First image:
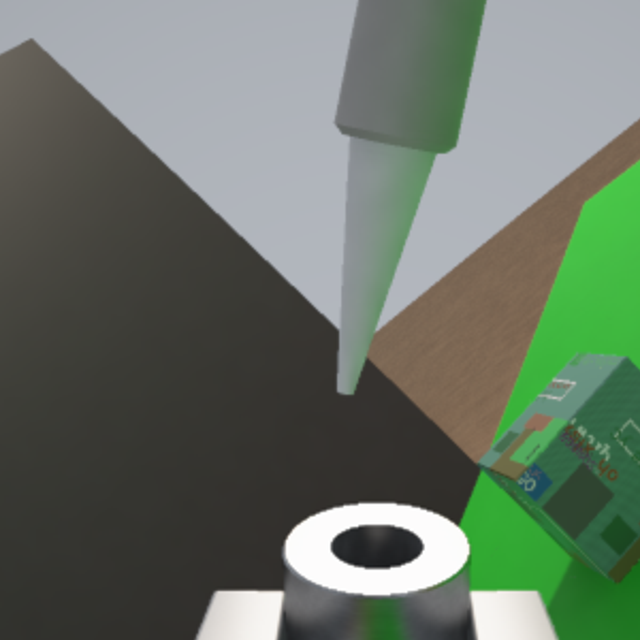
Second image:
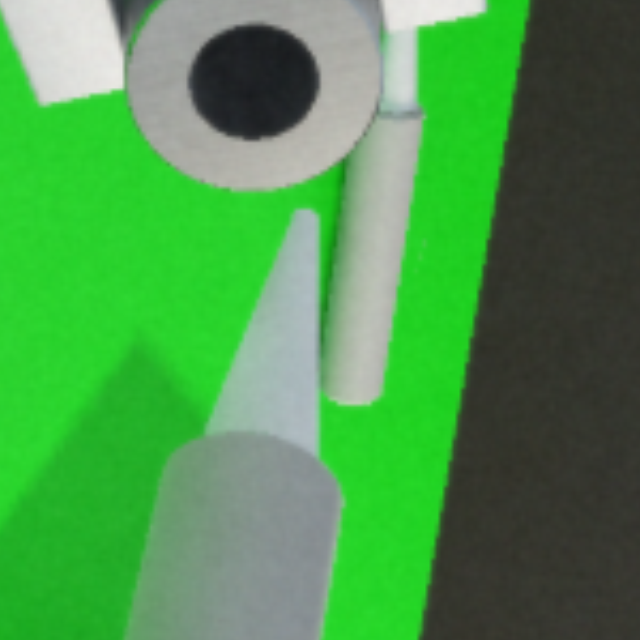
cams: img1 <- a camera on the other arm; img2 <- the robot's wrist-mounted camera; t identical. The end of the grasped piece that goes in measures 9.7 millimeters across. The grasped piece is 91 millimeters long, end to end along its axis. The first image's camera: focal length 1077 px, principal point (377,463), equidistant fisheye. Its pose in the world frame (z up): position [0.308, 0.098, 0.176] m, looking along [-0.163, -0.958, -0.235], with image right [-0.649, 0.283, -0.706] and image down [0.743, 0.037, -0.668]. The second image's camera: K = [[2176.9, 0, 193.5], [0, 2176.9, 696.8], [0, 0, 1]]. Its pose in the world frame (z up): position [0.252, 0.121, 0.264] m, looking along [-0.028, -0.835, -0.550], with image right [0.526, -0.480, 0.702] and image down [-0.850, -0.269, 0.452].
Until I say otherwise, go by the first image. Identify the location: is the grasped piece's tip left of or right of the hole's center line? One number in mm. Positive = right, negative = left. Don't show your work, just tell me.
-4
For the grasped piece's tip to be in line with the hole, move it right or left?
right
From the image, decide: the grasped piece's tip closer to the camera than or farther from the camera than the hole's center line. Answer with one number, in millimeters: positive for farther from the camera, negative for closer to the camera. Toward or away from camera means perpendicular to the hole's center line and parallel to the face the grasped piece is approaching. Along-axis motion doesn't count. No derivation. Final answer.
+1
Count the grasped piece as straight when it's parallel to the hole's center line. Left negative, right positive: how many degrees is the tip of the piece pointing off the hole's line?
-11°
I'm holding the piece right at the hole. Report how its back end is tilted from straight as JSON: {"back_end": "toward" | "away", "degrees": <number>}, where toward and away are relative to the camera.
{"back_end": "away", "degrees": 6}
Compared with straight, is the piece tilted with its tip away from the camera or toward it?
It's tilted with its tip toward the camera.
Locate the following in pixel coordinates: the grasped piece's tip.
(345,391)
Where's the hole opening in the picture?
(377,545)
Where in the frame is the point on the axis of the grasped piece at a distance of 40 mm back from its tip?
(414,40)
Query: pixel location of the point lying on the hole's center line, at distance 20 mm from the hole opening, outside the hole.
(377,389)
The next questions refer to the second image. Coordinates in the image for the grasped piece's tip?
(305,217)
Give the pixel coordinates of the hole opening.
(254,83)
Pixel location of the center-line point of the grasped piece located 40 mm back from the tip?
(229,606)
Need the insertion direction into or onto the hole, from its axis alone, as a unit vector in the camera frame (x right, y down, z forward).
[0.00, -0.73, 0.68]
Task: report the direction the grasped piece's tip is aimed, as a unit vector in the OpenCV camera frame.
[0.16, -0.81, 0.56]
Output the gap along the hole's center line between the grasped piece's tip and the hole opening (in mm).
19 mm
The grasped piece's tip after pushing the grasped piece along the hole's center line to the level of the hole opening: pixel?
(298,88)
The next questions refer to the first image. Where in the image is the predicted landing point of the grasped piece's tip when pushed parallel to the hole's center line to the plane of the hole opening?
(347,540)
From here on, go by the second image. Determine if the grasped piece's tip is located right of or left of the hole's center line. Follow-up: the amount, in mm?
right, 4 mm
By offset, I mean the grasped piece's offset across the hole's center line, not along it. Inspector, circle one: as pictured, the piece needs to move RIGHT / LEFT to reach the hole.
Left
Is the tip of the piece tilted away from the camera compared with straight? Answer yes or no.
no
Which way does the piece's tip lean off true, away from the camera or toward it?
Toward
